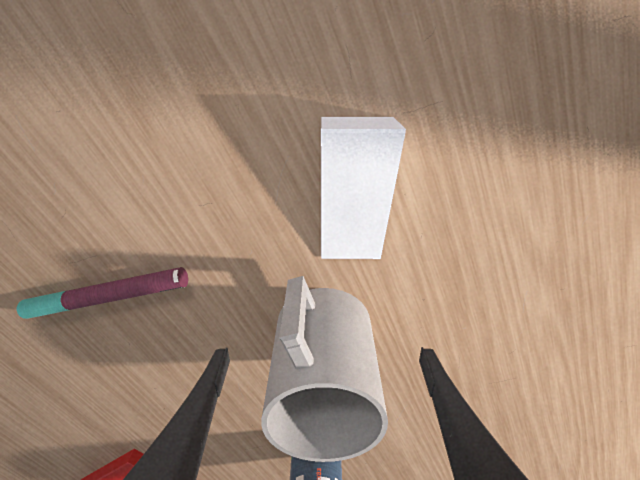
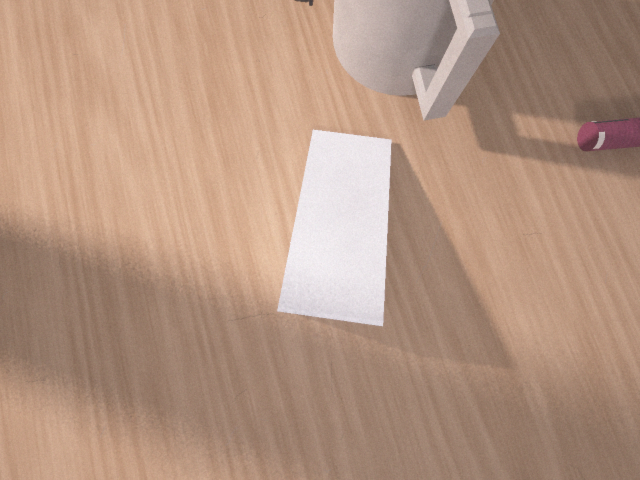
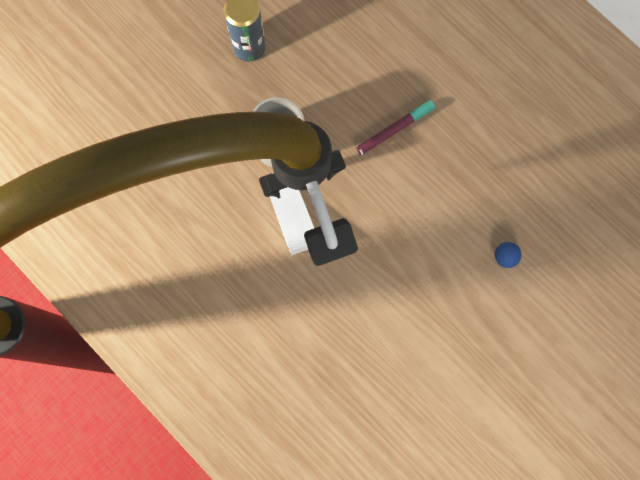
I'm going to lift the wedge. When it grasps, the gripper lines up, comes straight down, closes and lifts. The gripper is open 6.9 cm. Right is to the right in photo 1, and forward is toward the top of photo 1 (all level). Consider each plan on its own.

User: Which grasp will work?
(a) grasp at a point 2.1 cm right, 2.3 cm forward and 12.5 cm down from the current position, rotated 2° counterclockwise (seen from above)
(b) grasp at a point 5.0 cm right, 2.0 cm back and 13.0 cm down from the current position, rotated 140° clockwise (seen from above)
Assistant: (a)

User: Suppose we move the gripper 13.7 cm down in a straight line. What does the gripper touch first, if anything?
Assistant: The wedge

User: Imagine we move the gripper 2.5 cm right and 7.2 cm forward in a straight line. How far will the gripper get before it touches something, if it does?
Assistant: All the way

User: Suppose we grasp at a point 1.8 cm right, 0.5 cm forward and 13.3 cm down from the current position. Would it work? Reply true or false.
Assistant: true

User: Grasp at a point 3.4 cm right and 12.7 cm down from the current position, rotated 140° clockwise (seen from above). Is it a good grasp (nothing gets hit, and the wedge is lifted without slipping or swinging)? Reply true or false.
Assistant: false

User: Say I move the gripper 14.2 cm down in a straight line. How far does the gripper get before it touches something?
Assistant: About 12.1 cm
